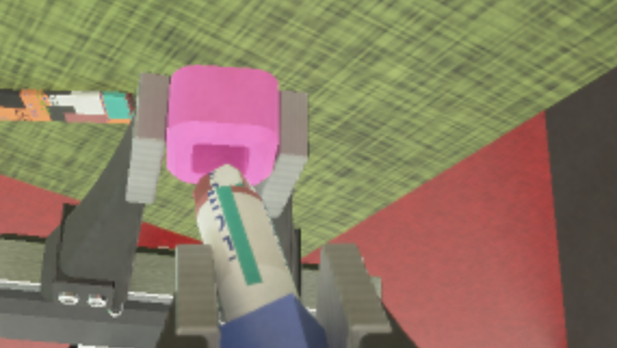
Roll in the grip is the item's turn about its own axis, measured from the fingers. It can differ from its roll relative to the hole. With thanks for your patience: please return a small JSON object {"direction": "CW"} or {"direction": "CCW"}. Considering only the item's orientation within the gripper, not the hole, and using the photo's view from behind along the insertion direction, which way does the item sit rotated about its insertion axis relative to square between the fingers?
{"direction": "CCW"}

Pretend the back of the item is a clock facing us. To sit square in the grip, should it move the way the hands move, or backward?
It should move the way the hands move, 27°.

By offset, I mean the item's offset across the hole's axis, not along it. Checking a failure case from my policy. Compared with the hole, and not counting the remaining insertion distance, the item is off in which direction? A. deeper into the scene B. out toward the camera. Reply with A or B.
B

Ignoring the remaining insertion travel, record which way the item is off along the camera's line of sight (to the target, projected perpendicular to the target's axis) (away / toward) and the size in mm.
Toward, 5.1 mm

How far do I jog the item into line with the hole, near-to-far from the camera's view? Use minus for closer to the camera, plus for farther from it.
+5.1 mm

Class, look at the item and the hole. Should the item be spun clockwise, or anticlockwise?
clockwise

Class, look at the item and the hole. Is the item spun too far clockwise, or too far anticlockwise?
anticlockwise

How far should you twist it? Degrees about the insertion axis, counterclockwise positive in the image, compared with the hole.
-27

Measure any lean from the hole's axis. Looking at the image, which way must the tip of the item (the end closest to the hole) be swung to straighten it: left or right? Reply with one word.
right

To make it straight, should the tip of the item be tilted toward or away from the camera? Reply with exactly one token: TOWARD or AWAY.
TOWARD

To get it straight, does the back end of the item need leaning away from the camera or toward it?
Away from the camera

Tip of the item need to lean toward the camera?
Yes
